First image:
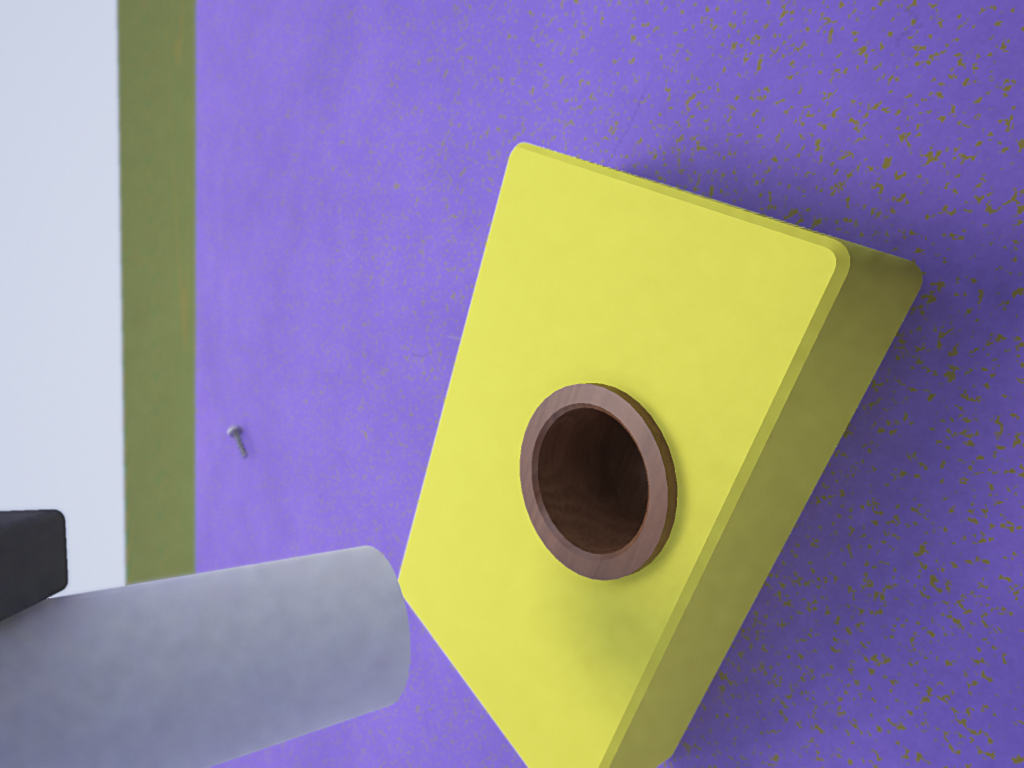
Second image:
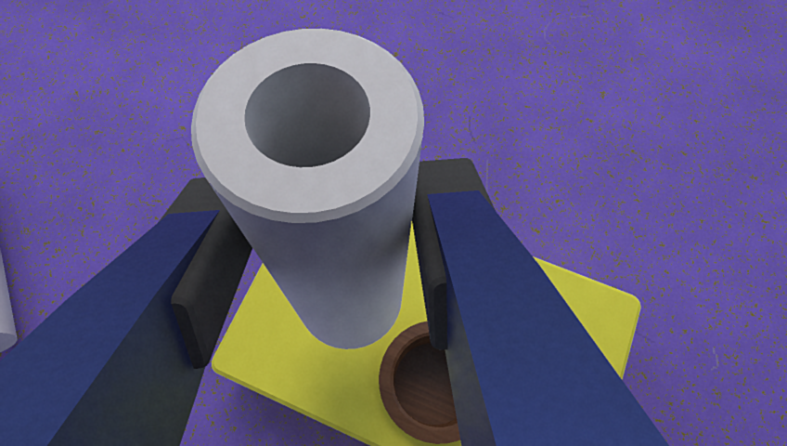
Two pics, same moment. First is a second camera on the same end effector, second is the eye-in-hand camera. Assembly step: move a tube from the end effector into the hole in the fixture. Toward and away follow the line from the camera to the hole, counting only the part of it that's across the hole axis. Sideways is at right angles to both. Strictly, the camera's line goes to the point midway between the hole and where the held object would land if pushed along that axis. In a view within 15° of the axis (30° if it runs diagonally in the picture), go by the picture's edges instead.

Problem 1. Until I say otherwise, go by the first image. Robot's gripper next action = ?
Swing the tube's tail end 3 degrees down in the image and 2 degrees closer to the camera, pivoting on its tip. Shift the tube 13.2 mm up in the image and 25.1 mm closer to the camera. Then guide it straight in.
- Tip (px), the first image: (373, 623)
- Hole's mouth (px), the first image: (584, 481)
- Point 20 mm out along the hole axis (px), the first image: (495, 499)
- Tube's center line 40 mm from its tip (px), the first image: (71, 698)
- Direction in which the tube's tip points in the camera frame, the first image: [0.79, 0.00, 0.61]
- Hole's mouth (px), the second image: (437, 379)
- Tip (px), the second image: (349, 296)
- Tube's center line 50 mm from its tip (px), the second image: (329, 206)
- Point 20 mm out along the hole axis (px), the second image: (442, 375)
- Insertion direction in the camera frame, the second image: [0.02, 0.34, 0.94]
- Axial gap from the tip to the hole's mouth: 30.7 mm
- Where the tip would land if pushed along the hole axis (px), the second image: (360, 317)
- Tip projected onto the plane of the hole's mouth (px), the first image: (514, 577)

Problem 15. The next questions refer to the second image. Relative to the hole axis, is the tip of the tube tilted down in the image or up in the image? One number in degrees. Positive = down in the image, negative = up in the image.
+4

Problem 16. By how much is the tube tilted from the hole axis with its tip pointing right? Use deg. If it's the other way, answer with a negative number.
-2
